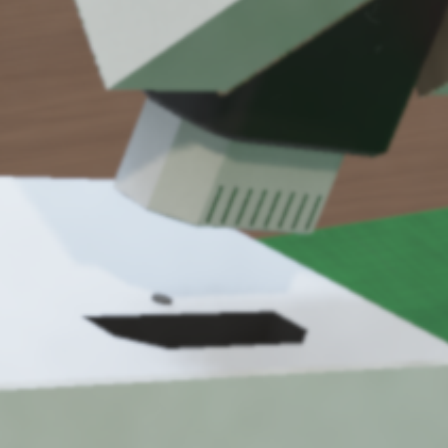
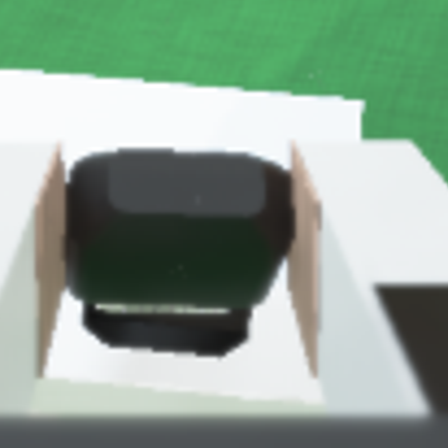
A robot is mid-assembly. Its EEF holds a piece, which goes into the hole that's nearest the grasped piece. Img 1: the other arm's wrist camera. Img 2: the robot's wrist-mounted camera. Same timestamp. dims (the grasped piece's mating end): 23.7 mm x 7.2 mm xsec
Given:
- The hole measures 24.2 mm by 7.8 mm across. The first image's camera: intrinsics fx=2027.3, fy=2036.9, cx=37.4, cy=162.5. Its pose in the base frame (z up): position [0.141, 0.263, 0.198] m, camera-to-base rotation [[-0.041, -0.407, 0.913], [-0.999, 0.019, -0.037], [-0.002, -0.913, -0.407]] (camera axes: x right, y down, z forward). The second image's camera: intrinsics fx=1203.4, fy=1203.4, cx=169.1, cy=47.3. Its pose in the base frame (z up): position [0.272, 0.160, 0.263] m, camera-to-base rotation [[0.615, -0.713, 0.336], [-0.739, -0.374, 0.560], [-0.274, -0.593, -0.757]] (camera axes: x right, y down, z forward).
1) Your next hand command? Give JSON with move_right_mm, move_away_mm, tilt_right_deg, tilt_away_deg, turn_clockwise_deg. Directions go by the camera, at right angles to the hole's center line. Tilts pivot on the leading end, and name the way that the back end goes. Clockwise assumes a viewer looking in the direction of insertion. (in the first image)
{"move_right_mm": 1.1, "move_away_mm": -0.4, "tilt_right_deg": -7, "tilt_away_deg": 0, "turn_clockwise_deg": 6}
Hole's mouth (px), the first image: (208, 329)
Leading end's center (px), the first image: (226, 213)
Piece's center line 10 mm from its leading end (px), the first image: (268, 110)
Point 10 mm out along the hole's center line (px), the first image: (236, 225)
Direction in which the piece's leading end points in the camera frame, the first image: [-0.34, 0.91, 0.25]
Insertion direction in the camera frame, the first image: [-0.23, 0.94, 0.24]
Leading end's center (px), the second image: (162, 286)
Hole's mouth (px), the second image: (164, 326)
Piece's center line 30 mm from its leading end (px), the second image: (183, 196)
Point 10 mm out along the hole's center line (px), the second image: (165, 295)
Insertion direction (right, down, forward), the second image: [-0.01, 0.59, 0.81]
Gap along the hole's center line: 10.7 mm
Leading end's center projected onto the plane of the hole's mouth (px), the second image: (162, 318)
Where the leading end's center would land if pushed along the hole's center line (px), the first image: (197, 325)

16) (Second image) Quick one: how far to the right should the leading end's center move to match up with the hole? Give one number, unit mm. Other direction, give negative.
0.4

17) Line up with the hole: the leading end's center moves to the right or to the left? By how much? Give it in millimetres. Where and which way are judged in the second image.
Right, 0.4 mm
